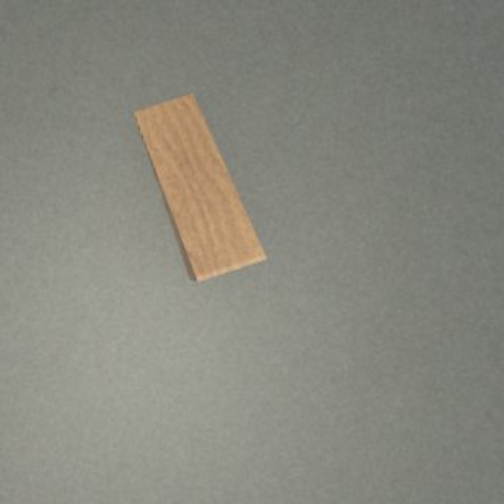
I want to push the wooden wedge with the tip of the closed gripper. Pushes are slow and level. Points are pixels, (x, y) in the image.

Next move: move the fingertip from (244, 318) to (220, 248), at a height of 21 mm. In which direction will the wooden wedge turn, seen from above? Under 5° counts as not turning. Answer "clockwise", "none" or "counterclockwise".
none
